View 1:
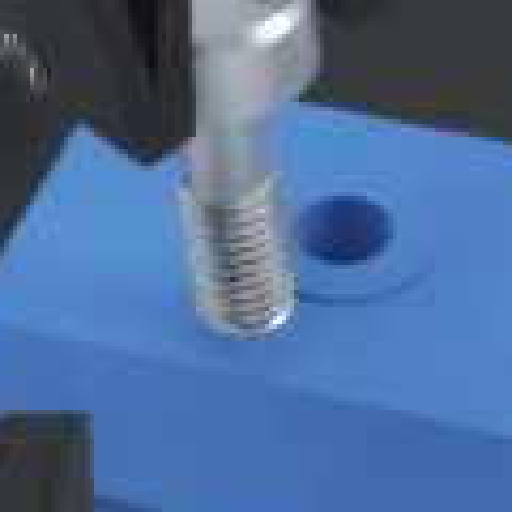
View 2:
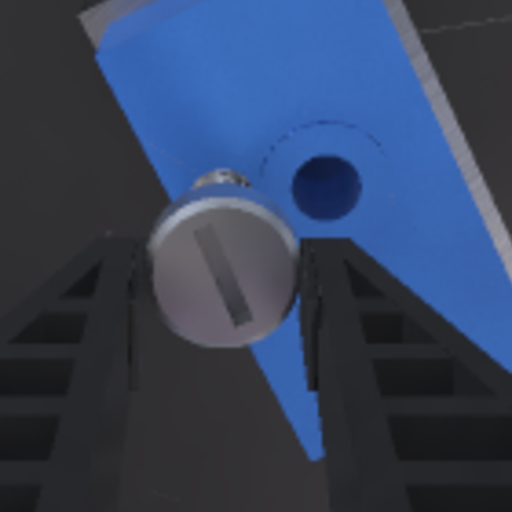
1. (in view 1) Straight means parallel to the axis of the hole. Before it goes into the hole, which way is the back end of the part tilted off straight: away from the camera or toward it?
The back end is tilted 3° away from the camera.
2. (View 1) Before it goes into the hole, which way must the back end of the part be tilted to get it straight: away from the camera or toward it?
The back end must be tilted 3° toward the camera.
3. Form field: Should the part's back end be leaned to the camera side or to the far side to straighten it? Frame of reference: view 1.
The back end should be leaned 3° to the camera side.
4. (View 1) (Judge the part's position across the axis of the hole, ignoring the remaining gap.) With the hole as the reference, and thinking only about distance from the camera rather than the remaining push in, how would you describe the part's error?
Closer to the camera than the target
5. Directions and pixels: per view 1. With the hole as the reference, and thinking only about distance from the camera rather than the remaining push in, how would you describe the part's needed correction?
Further from the camera
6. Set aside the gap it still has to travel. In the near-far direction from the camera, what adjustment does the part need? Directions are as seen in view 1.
Move it farther from the camera.
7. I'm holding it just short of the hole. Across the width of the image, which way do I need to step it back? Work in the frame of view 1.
To the right.
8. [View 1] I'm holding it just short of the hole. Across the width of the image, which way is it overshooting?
To the left.
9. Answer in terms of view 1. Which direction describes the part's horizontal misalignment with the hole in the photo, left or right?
Left
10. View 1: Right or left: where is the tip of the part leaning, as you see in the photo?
right
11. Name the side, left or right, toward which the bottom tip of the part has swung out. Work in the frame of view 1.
right
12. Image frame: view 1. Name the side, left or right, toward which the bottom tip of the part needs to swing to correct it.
left
